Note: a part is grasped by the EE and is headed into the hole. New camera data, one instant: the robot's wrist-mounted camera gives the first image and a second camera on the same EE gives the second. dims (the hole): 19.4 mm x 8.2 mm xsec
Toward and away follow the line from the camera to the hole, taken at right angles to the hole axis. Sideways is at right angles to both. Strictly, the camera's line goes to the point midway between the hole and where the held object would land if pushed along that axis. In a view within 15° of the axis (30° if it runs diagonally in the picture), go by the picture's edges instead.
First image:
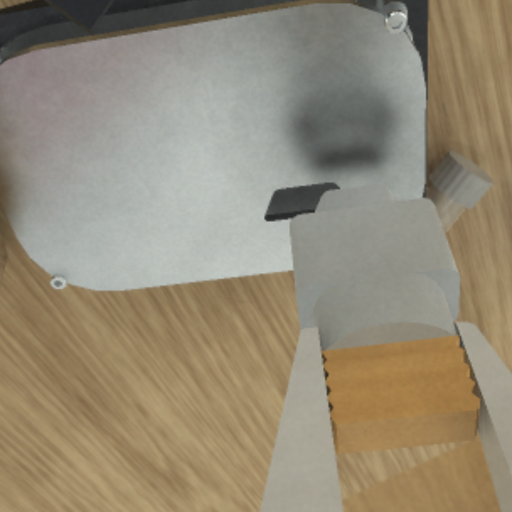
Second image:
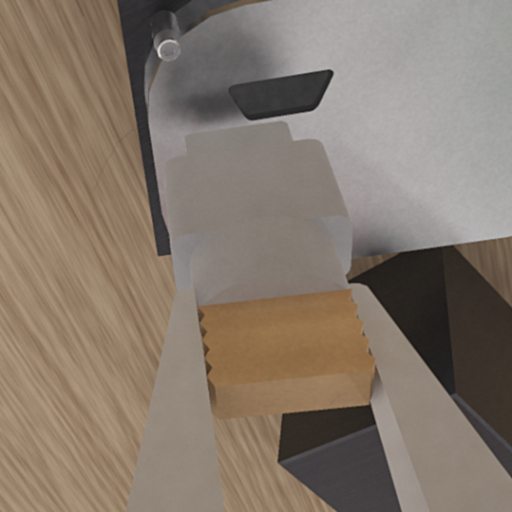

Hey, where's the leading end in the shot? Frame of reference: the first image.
(354,202)

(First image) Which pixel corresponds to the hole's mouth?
(306,201)

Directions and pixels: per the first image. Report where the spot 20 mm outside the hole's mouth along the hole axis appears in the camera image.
(311,260)

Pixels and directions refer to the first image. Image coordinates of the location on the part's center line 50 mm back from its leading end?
(394,380)

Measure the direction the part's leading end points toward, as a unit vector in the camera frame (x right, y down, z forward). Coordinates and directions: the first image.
[0.01, -0.67, 0.74]

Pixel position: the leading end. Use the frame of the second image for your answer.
(235,144)

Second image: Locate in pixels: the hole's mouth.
(281,96)

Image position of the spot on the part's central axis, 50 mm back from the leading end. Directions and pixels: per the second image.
(279,338)

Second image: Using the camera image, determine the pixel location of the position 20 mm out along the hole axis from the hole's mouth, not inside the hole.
(303,152)

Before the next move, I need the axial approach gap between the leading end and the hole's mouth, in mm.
7.8 mm

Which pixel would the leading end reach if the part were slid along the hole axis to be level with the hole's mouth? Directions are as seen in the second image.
(229,123)

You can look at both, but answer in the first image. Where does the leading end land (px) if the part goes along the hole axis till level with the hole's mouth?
(351,180)

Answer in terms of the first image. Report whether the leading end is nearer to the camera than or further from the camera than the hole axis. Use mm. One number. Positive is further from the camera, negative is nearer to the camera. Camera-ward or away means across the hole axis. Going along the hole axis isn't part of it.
-3.5

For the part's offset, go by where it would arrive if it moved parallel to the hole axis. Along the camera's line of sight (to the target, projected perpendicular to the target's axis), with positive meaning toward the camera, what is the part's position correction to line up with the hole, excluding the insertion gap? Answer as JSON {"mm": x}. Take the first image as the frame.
{"mm": -3.5}

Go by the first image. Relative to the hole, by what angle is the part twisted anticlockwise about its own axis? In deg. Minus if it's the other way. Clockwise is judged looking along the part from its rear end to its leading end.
0

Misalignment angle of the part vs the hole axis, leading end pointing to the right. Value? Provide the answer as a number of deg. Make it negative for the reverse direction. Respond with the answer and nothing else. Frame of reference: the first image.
-1

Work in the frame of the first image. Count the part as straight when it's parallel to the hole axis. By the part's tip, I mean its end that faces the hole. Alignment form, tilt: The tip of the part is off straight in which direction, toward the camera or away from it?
The tip is off straight by 2° away from the camera.

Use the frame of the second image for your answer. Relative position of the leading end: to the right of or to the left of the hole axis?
Left

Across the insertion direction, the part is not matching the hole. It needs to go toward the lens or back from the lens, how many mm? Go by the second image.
Toward the lens, 1.4 mm.

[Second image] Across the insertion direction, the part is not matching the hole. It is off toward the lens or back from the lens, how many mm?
Back from the lens, 1.4 mm.
